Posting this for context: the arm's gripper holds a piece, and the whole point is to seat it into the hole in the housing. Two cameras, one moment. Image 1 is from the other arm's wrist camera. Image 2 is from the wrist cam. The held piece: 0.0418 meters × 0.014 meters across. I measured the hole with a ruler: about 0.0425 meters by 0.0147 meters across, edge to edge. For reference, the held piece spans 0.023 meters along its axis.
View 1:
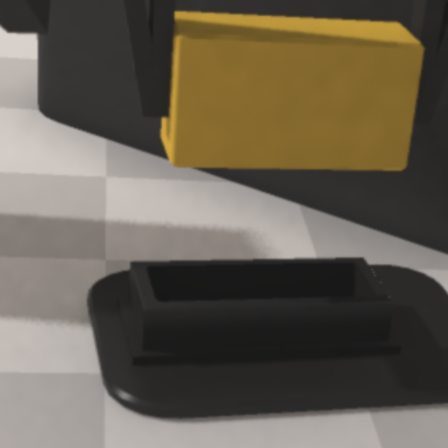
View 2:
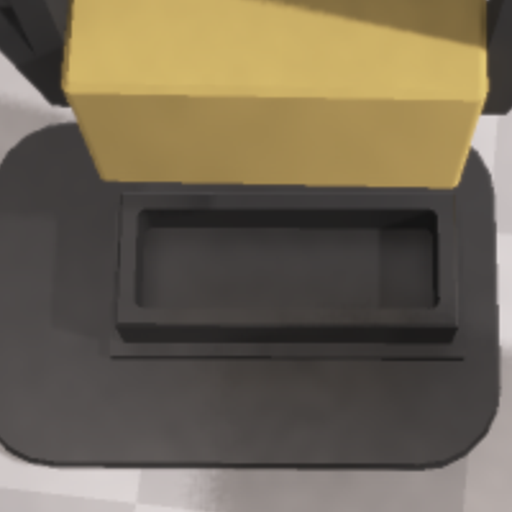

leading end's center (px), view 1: x=283, y=155
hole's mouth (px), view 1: x=261, y=280
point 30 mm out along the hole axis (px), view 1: x=275, y=132
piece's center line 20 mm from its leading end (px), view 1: x=294, y=43
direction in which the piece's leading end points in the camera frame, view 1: [-0.12, 0.87, 0.49]
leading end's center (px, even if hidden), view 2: x=280, y=131
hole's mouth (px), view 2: x=286, y=258
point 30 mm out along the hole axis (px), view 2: x=282, y=169
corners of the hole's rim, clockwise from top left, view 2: x=137, y=208, x=437, y=209, x=439, y=309, x=133, y=308
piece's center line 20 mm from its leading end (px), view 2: x=275, y=42
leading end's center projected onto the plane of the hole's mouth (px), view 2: x=284, y=219
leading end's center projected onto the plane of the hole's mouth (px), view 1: x=270, y=294
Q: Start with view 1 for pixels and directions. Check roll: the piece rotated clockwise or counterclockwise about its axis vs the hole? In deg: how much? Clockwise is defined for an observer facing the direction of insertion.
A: clockwise, 1 degree
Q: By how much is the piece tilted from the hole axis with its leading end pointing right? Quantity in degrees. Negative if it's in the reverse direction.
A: 0
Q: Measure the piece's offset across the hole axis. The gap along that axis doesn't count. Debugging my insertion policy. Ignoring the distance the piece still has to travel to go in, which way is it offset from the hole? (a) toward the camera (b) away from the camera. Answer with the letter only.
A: a
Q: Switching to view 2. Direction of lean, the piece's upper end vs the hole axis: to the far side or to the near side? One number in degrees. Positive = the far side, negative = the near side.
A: 0
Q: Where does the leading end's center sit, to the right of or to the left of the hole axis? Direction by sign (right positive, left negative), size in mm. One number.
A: -0.1
